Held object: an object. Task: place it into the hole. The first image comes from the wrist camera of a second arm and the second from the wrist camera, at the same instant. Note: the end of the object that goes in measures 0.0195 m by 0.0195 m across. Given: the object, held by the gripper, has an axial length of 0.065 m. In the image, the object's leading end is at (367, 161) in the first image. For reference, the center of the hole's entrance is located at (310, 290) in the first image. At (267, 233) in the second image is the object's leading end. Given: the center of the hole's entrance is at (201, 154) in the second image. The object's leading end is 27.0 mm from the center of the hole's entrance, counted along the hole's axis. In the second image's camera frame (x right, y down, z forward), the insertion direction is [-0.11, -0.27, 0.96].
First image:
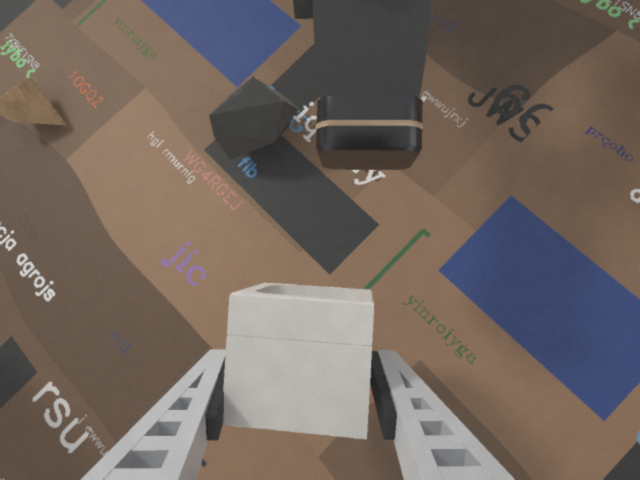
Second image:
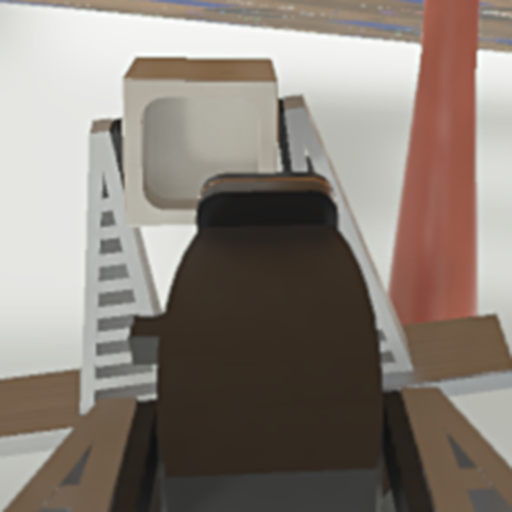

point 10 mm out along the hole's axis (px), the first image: (312, 243)
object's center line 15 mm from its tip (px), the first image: (368, 86)
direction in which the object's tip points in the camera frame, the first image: [-0.02, 1.00, -0.02]
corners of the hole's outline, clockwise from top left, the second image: (140, 96), (260, 97), (259, 210), (142, 210)
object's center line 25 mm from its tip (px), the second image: (269, 306)
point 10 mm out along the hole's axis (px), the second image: (199, 171)
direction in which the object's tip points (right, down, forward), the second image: [-0.08, -0.27, 0.96]
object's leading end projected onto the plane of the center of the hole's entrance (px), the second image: (261, 180)
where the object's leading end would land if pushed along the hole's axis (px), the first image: (359, 296)
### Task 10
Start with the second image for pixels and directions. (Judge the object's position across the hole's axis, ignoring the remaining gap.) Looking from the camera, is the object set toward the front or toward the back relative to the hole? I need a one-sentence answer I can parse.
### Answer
It is set toward the back.
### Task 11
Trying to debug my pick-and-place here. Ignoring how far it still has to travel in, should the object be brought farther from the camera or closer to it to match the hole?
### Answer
Closer
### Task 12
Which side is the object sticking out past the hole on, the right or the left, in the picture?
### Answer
right
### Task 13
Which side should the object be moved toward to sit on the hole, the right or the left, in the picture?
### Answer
left
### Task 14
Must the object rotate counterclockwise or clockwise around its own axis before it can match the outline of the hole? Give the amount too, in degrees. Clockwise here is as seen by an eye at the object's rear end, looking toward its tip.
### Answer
1.6° clockwise
